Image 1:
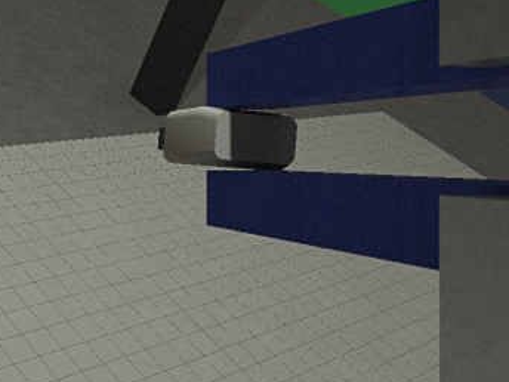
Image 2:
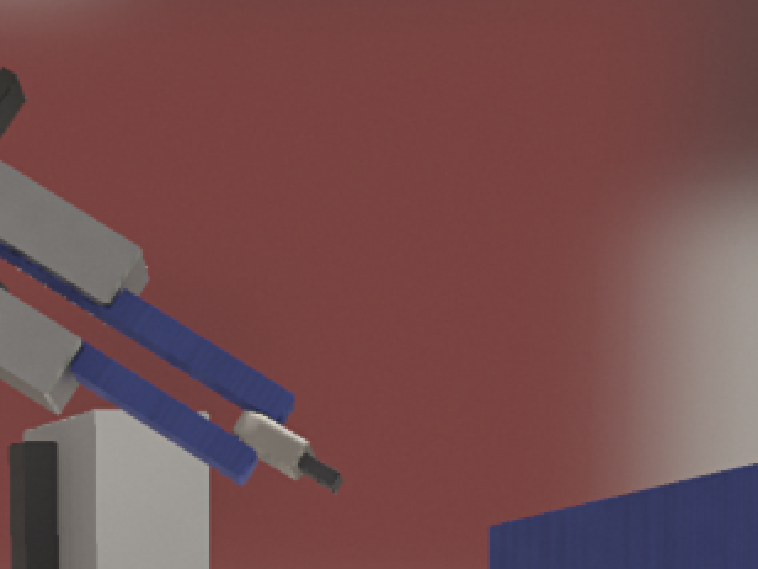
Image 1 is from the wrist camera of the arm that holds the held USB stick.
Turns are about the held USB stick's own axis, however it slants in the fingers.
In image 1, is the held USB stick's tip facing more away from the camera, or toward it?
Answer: Away

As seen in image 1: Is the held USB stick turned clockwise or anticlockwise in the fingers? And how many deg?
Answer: 5° clockwise
